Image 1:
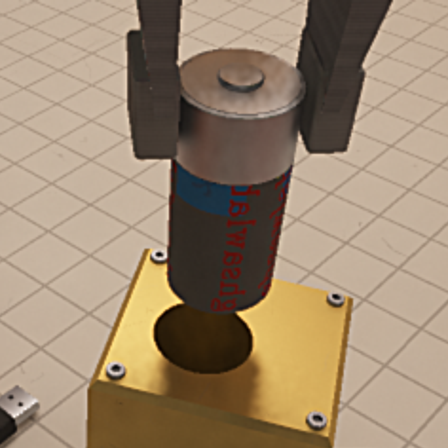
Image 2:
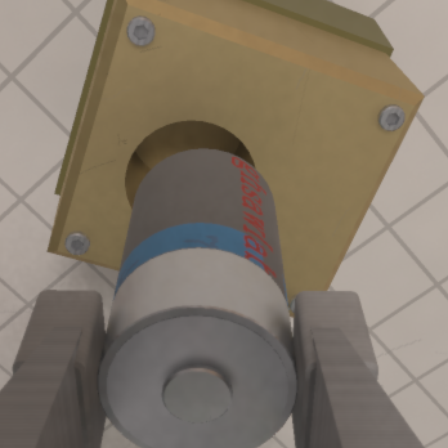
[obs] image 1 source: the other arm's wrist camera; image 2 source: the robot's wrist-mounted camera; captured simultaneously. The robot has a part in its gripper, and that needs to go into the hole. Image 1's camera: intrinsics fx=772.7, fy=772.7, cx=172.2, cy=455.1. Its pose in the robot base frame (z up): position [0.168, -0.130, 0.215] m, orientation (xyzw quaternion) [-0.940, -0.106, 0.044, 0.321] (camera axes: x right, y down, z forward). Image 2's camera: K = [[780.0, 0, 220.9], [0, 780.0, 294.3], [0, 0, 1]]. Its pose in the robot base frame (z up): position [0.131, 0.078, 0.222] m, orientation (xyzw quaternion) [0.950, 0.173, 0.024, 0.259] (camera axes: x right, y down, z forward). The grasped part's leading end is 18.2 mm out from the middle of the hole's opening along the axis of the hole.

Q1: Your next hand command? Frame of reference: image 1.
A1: Swing the part's back end 4° right, pivoting on its tip. Move the part 1.0 mm left and 2.4 mm to the near side. Then slide it straight in.
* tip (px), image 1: (218, 277)
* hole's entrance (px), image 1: (203, 336)
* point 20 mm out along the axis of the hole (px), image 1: (214, 277)
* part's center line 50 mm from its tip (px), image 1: (240, 80)
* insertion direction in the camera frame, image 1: [-0.11, 0.59, 0.80]
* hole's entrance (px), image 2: (191, 184)
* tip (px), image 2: (204, 214)
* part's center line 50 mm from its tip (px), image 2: (197, 391)
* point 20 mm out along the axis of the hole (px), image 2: (195, 229)
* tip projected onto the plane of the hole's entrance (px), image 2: (199, 174)
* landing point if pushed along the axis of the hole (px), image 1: (208, 330)
